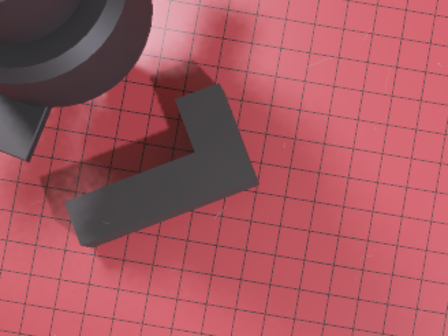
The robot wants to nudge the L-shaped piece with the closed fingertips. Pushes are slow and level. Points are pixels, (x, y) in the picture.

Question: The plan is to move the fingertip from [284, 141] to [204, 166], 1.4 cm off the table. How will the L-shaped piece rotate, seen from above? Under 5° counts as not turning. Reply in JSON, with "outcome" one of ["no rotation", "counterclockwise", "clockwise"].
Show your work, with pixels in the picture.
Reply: In the picture, it goes mostly left.
The center of mass is at [175, 176].
The push's line passes through the center of mass.
Pushing left, through the center of mass, slides it with almost no turn.
Answer: {"outcome": "no rotation"}
